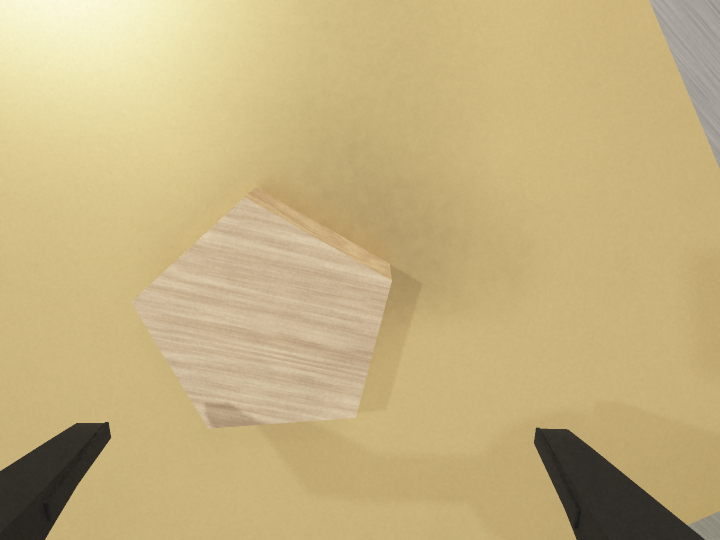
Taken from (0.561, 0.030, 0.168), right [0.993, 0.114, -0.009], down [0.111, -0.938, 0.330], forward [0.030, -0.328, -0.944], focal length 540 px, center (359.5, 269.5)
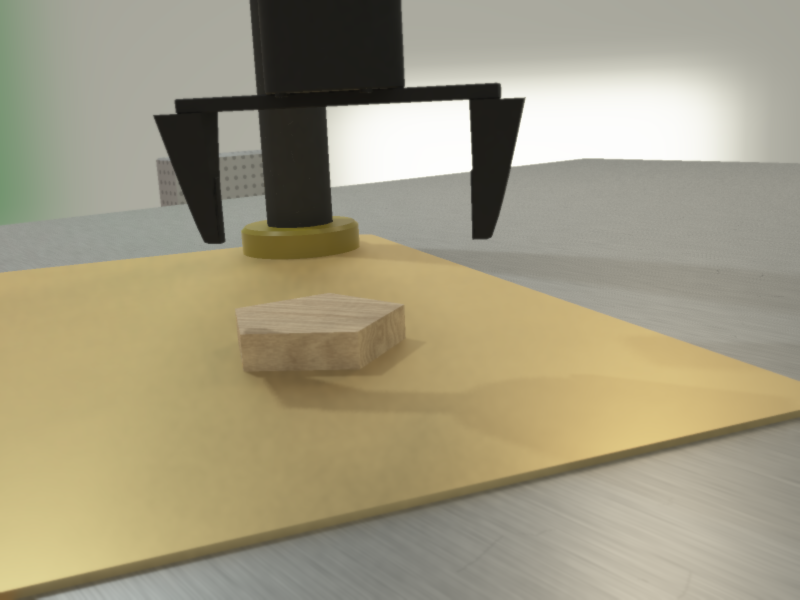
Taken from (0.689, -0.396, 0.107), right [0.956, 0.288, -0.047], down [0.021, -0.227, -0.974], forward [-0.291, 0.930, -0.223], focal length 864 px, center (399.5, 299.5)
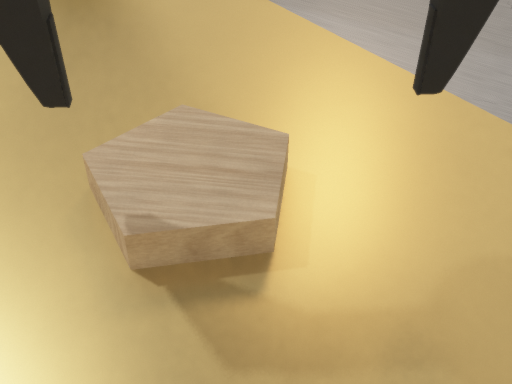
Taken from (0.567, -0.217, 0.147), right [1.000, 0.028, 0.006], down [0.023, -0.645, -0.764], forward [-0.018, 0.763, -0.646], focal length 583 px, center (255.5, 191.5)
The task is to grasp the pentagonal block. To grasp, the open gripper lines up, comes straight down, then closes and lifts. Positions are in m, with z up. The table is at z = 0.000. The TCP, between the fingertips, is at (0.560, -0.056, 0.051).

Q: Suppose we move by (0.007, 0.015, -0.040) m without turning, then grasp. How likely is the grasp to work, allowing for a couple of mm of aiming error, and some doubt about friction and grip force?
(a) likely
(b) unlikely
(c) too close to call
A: b
